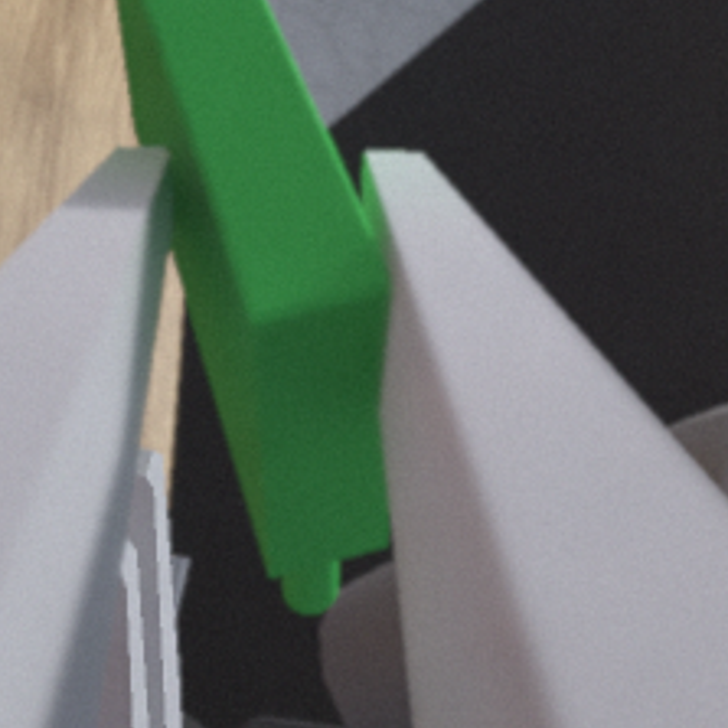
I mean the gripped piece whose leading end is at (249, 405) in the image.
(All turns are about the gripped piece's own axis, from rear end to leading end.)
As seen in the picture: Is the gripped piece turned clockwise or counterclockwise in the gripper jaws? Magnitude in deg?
Counterclockwise, 17°
